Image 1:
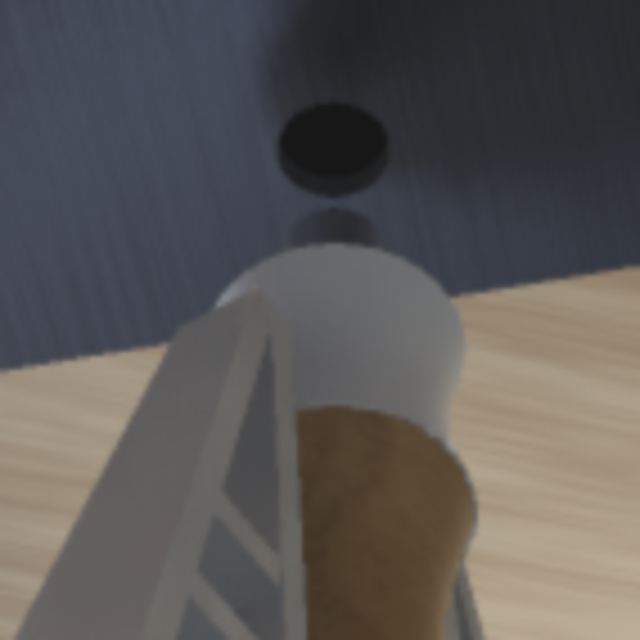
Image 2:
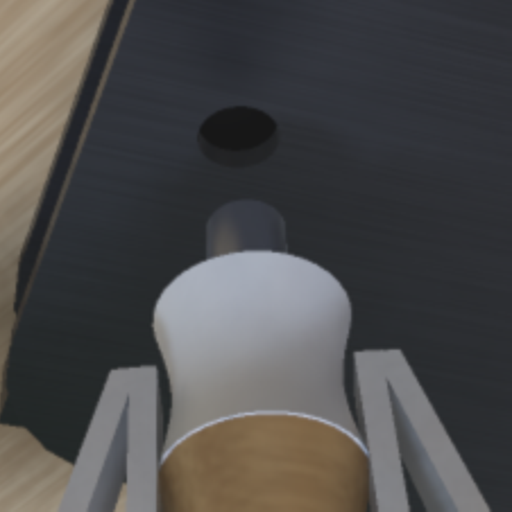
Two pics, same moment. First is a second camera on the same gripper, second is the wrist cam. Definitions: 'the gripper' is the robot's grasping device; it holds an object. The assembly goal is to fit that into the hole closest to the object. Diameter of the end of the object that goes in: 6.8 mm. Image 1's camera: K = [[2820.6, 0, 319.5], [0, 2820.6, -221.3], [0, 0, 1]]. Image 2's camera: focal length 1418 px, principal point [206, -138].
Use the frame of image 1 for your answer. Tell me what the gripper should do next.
It's lined up and straight, so guide it straight in.
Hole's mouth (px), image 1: [333, 150]
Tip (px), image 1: [334, 250]
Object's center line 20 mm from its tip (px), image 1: [335, 460]
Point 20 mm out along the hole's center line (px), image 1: [334, 338]
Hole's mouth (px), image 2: [238, 137]
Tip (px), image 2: [245, 226]
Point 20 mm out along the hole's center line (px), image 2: [251, 308]
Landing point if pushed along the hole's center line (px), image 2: [238, 137]
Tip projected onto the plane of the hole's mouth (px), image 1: [333, 150]
